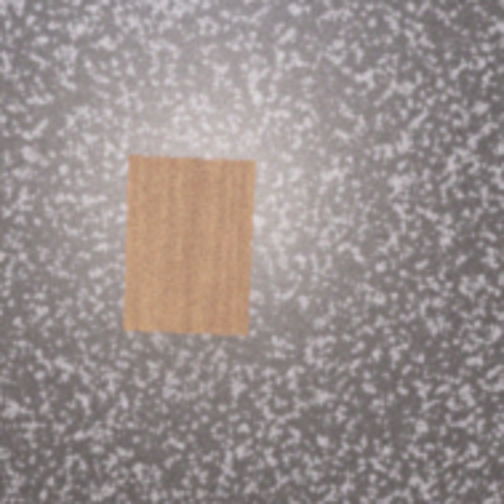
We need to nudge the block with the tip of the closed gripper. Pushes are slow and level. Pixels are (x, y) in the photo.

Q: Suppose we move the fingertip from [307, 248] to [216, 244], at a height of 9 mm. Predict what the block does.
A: It slides along with almost no turn.
